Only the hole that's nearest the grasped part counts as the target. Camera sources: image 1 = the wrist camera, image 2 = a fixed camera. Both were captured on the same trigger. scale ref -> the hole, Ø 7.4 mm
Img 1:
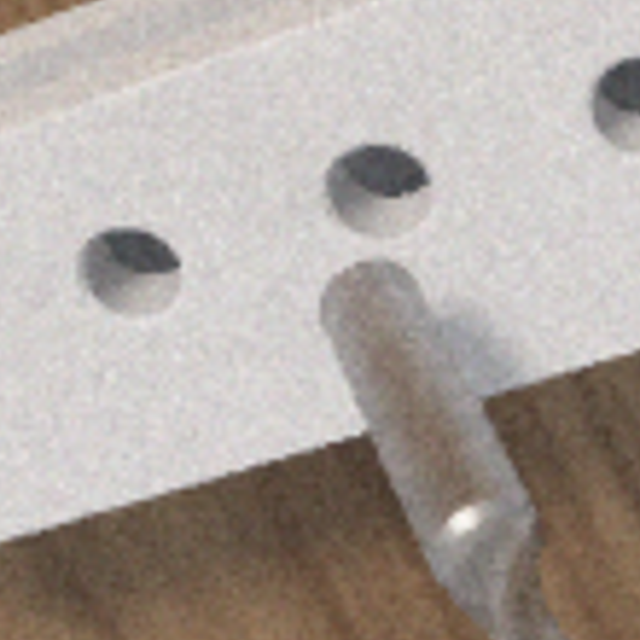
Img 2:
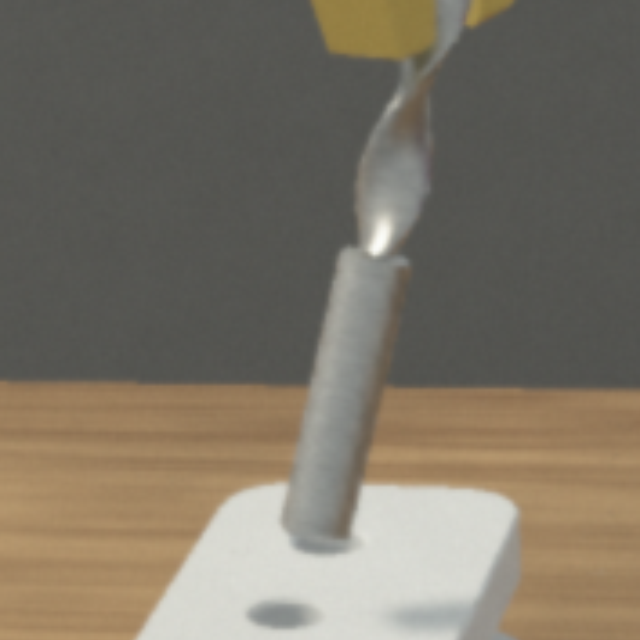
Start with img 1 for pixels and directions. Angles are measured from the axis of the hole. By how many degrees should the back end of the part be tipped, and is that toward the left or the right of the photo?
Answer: 21°, toward the left.

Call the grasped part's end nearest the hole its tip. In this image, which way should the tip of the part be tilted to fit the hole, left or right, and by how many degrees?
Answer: Right, 21 degrees

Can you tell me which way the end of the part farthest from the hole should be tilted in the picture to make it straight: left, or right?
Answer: Left

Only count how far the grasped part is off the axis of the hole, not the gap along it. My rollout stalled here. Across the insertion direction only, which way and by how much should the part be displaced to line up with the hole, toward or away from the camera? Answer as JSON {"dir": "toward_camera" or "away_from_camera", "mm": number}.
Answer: {"dir": "toward_camera", "mm": 3.4}
